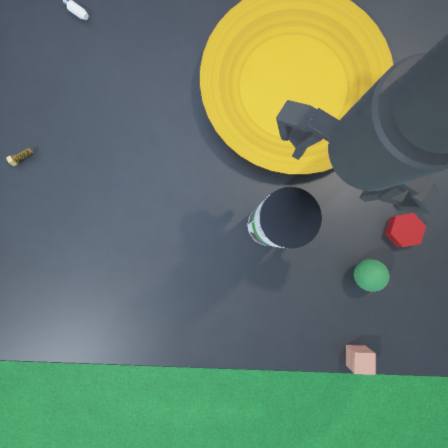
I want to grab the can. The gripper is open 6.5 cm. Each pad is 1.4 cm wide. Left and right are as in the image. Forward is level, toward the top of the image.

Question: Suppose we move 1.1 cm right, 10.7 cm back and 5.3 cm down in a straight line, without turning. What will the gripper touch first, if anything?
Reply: The can
